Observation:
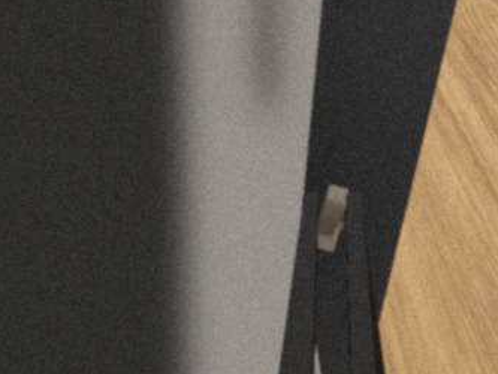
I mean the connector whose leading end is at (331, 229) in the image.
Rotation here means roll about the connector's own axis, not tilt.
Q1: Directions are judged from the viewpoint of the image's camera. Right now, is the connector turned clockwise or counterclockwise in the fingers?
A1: clockwise
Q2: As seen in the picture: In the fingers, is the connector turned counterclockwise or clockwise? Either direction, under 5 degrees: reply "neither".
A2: clockwise
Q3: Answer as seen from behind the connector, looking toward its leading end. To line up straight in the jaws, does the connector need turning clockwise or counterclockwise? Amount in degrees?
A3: 16 degrees counterclockwise
